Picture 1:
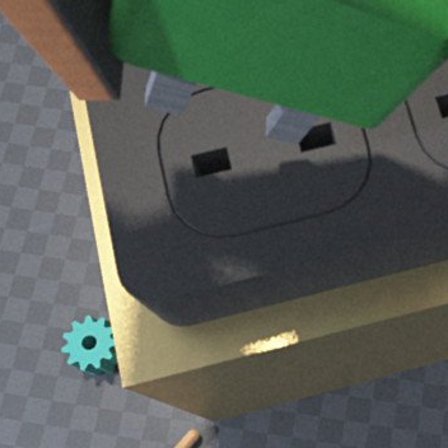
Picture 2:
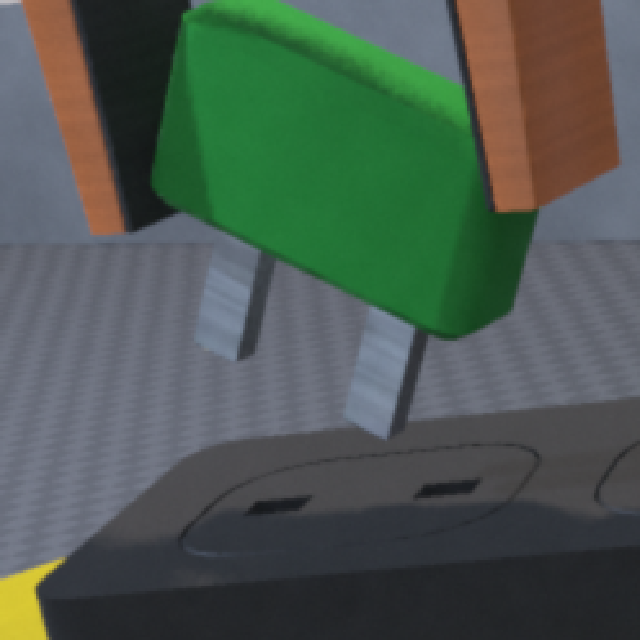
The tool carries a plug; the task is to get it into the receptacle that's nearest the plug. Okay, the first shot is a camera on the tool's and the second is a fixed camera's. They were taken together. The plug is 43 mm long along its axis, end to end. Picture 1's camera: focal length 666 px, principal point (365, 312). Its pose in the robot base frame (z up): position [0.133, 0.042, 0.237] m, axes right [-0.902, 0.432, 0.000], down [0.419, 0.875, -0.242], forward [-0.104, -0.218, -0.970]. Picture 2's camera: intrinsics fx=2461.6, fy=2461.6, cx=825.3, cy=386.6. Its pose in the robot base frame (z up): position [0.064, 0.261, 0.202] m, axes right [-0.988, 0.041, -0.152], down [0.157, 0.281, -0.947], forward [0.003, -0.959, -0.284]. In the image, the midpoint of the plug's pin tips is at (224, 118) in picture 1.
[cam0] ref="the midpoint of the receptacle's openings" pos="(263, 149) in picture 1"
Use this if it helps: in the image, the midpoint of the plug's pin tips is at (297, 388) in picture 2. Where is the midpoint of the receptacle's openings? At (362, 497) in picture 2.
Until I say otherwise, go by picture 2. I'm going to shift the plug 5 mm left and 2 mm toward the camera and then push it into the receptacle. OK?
Not yet. That move goes the wrong way. Tilt the plug's upper end 22.1° left and 16.9° away from the camera, pivoting on its tip. Roll it 14.9° counterclockwise, as seen from its upper end. Shift the plug 5 mm right and 2 mm toward the camera. Then guide it straight in.
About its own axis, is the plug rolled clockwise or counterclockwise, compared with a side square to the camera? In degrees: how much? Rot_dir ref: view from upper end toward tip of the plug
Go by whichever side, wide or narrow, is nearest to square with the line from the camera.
Clockwise, 28.7°
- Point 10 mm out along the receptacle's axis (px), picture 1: (256, 124)
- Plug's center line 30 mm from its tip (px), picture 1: (282, 18)
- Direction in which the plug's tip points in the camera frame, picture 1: [-0.46, 0.23, 0.86]
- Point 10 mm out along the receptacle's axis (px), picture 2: (345, 420)
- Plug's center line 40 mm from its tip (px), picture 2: (367, 89)
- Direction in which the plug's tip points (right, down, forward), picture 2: [-0.29, 0.85, 0.43]
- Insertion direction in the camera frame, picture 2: [0.15, 0.95, 0.28]
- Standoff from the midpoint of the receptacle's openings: 15 mm
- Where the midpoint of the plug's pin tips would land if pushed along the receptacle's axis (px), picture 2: (322, 501)
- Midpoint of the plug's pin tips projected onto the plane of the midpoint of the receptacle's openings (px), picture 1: (239, 155)
